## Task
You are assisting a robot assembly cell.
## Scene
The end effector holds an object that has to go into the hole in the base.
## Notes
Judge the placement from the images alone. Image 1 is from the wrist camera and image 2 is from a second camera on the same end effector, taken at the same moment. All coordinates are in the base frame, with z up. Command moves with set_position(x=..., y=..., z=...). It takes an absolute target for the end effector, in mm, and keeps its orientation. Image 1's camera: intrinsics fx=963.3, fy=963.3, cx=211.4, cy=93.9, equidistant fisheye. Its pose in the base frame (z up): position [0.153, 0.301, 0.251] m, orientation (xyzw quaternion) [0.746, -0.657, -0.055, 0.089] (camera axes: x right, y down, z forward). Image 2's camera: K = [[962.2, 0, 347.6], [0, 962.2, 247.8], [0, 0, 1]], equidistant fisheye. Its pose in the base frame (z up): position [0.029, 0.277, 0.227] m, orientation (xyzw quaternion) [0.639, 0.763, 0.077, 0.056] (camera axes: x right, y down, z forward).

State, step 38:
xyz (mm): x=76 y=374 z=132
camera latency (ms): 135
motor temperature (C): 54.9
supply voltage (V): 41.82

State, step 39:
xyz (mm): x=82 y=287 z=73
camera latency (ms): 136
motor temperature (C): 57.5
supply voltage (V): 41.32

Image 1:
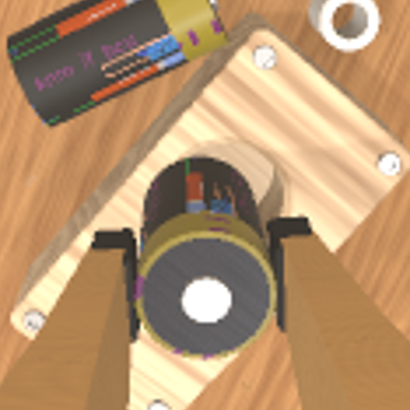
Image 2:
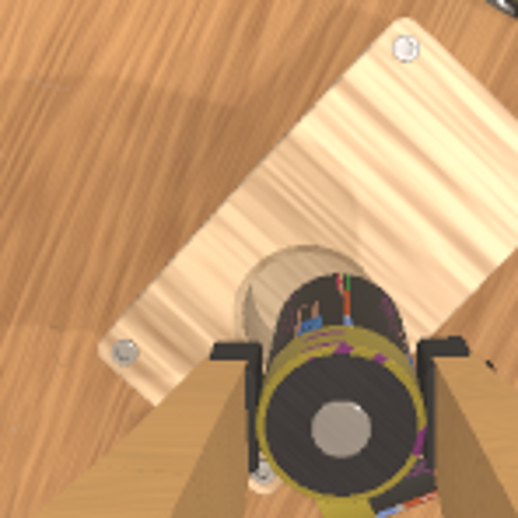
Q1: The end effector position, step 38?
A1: x=76 y=374 z=132

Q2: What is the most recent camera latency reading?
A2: 136 ms

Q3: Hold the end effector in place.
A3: set_position(x=82, y=287, z=73)

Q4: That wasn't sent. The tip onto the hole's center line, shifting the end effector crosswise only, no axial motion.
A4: set_position(x=82, y=280, z=73)
